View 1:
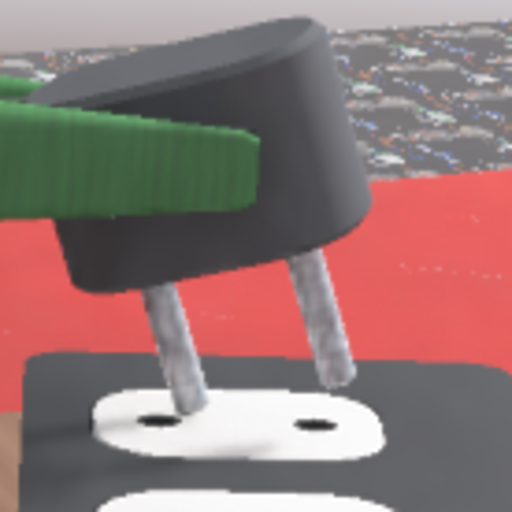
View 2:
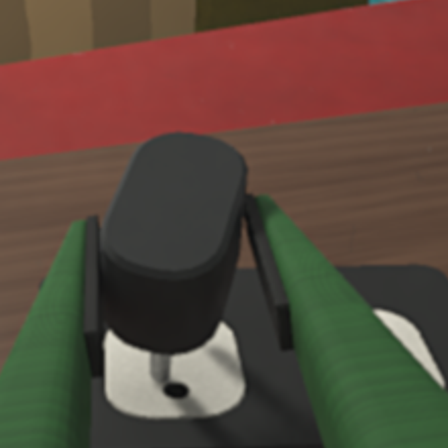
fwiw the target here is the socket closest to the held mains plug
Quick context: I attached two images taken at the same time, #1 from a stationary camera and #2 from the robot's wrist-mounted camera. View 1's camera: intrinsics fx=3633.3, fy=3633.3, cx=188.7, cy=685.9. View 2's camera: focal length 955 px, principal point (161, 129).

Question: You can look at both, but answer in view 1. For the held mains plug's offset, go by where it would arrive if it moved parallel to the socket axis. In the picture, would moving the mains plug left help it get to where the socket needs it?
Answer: Yes
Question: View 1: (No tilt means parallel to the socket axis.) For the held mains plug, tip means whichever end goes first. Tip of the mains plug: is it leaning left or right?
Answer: Right.
